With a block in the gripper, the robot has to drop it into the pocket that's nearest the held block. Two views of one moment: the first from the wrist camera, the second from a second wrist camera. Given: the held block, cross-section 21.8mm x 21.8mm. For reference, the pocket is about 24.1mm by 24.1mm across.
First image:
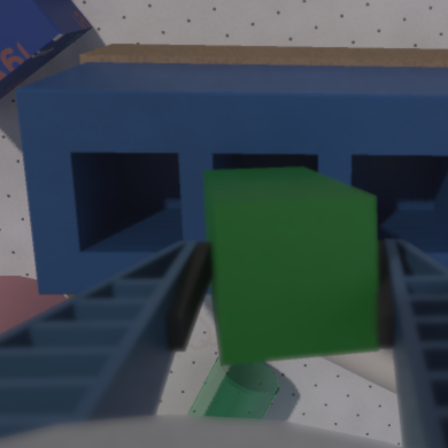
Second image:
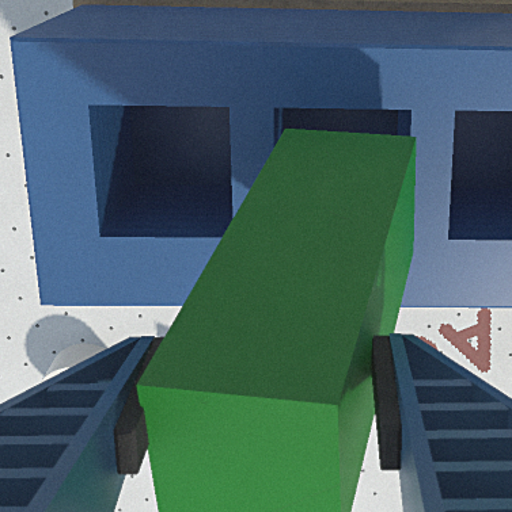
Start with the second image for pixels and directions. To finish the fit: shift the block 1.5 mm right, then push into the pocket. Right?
No. That move goes the wrong way. Swing the block's back end 12° right and 10° to the near side, pivoting on its tip. Shift the block 1.5 mm left. Then slide it straight in.
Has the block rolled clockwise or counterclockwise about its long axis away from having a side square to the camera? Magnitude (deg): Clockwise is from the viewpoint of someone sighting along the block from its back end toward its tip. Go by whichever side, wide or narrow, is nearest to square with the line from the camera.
counterclockwise, 19°
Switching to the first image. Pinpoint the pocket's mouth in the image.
[266, 204]
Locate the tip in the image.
[255, 217]
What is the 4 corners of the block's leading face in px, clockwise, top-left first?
[203, 170], [303, 166], [306, 263], [207, 269]
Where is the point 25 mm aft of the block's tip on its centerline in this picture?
[267, 233]
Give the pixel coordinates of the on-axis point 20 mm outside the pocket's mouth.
[257, 232]
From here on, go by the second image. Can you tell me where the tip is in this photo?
[351, 191]
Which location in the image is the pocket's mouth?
[342, 175]
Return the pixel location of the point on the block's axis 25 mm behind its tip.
[321, 268]
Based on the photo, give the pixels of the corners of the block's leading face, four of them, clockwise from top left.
[285, 128], [416, 136], [413, 251], [291, 242]
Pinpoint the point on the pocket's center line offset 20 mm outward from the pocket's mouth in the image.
[343, 209]
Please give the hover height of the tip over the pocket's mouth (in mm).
10.1 mm
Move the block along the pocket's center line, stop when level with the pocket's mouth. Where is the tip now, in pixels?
[350, 175]
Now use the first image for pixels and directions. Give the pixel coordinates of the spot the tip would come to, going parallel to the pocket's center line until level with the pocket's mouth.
[260, 204]
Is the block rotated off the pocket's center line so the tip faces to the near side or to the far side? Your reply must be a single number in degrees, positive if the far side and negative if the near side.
14
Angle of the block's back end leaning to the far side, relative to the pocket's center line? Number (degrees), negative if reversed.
-14
